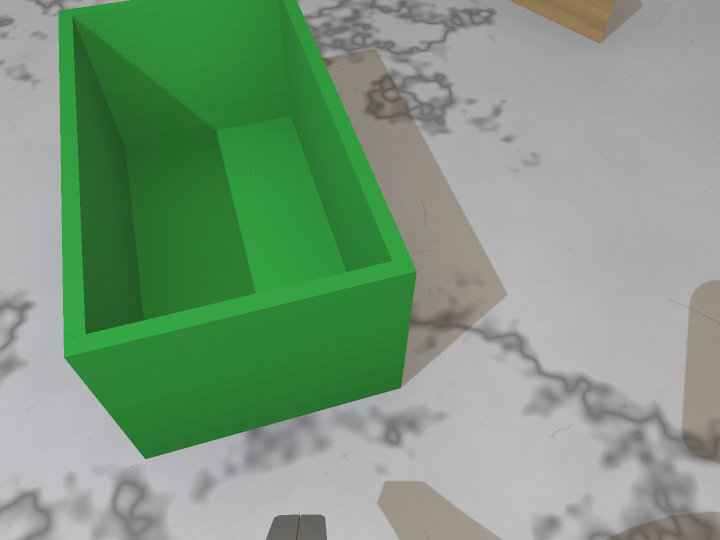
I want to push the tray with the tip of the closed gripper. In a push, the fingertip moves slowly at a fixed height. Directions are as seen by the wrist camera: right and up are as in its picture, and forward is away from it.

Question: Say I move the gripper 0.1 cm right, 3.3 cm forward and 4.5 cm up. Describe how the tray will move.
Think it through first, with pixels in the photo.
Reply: The push goes from (300, 523) to (318, 278).
In the photo, it goes mostly up.
The center of mass is at (226, 205). Projected to the push's height, it's at (217, 168).
The push's line passes right of the center of mass.
Pushing up, right of the center of mass, turns it counterclockwise.
Answer: It slides, and turns counterclockwise by about 5° (seen from above).
